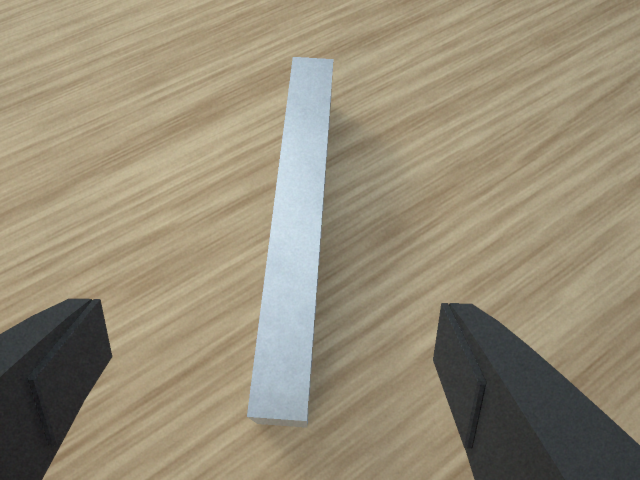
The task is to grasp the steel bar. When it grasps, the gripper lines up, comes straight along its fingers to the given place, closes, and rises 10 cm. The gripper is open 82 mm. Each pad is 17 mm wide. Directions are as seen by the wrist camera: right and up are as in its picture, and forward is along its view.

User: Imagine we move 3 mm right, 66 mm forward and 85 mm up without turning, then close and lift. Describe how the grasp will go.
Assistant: The fingers miss it, and close on air.

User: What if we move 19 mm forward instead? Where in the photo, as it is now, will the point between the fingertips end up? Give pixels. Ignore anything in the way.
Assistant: (279, 316)

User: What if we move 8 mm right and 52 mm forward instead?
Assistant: (310, 301)

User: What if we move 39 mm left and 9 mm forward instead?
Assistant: (129, 323)

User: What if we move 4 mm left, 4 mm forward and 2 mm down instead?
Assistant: (257, 333)

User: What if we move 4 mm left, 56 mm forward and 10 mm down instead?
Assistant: (276, 327)

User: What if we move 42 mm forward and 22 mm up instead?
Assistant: (285, 240)

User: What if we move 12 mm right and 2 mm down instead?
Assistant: (321, 336)

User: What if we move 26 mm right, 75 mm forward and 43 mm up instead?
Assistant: (353, 190)
